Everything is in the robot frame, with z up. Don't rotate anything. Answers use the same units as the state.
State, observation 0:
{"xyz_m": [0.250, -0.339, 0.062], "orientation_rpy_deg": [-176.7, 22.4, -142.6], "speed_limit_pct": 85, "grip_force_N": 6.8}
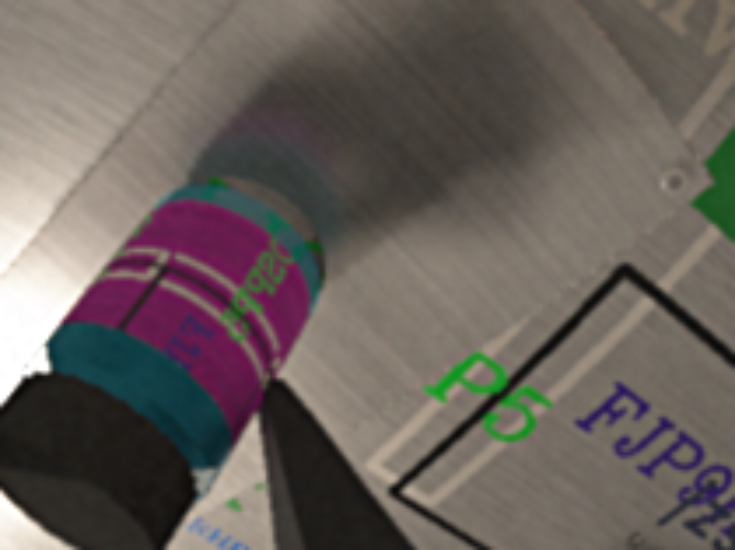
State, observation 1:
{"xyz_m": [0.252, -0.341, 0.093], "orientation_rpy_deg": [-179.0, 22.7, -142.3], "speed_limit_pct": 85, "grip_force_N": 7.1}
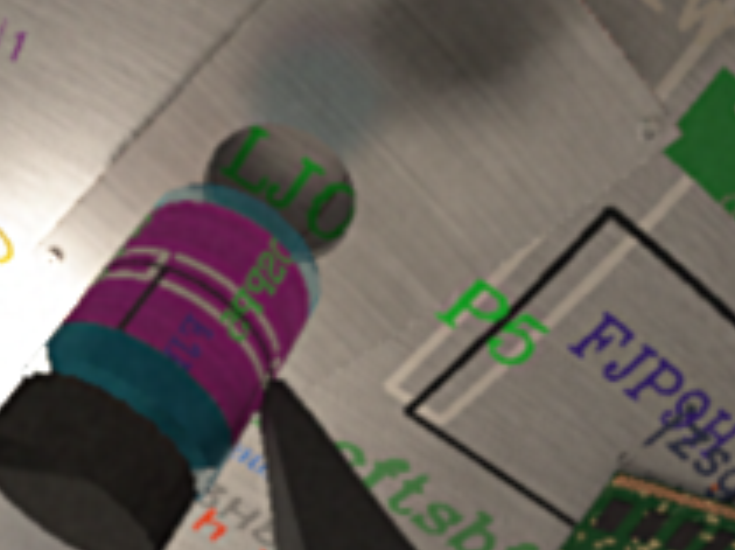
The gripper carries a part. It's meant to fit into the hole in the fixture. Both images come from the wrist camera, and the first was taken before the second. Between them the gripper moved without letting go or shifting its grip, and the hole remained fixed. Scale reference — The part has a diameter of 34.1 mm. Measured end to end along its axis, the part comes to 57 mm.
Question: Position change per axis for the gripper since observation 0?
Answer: [0.002, -0.002, 0.031]
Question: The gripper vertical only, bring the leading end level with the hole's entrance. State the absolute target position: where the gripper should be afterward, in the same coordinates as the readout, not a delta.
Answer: [0.252, -0.341, 0.056]
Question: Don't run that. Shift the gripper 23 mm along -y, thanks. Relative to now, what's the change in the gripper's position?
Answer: [0.000, -0.023, 0.000]
